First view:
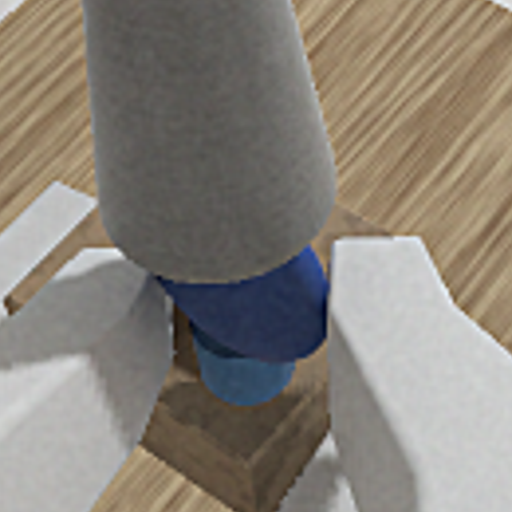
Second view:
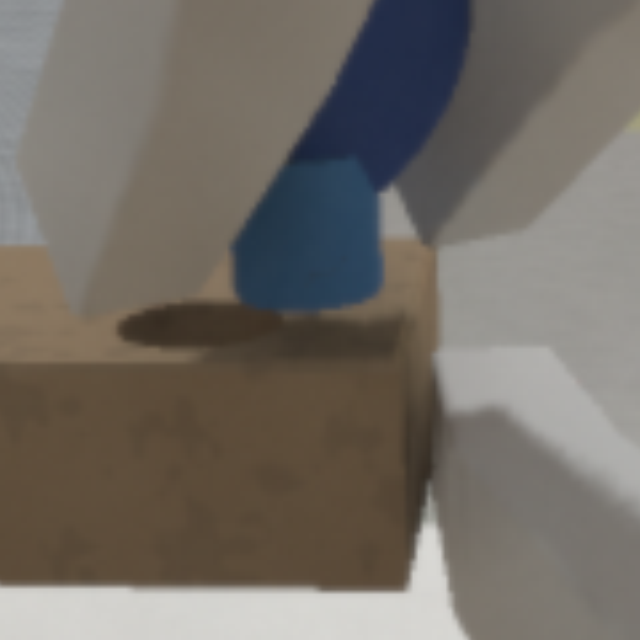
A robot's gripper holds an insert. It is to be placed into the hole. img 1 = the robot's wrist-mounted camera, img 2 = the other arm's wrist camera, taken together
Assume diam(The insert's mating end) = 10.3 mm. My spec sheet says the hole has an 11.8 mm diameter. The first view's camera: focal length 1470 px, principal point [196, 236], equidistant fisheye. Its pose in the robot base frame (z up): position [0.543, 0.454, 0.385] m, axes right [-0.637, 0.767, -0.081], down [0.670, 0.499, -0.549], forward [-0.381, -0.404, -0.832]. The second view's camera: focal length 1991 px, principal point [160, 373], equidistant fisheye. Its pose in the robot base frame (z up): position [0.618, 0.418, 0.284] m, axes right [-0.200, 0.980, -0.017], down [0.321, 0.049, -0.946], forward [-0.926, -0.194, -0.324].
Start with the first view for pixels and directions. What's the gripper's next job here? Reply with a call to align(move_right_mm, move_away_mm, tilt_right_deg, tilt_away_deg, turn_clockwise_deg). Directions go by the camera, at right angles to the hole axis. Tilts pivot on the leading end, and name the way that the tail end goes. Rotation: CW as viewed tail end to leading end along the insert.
align(-4.7, 6.4, 0, 0, 0)
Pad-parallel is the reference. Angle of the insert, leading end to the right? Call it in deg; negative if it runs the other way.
0
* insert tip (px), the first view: [247, 366]
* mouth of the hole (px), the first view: [198, 337]
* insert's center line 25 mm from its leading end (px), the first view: [224, 229]
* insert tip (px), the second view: [308, 291]
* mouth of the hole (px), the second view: [199, 323]
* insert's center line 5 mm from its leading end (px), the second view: [305, 220]
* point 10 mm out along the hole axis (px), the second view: [189, 183]
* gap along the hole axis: 2.4 mm
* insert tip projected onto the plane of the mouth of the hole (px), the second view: [310, 325]
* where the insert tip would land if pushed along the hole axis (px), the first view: [249, 377]
